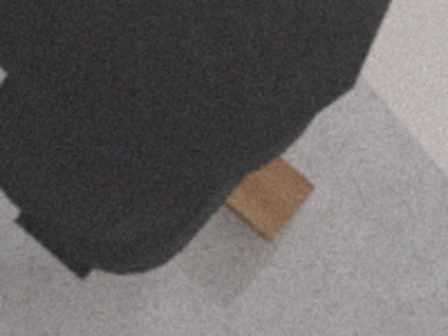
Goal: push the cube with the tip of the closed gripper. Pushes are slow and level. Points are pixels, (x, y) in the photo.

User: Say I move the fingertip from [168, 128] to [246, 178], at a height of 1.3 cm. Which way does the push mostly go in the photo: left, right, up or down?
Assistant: right

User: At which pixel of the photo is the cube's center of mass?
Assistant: [266, 193]

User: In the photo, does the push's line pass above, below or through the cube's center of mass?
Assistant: Through it

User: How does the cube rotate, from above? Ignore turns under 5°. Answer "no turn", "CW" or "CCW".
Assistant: no turn
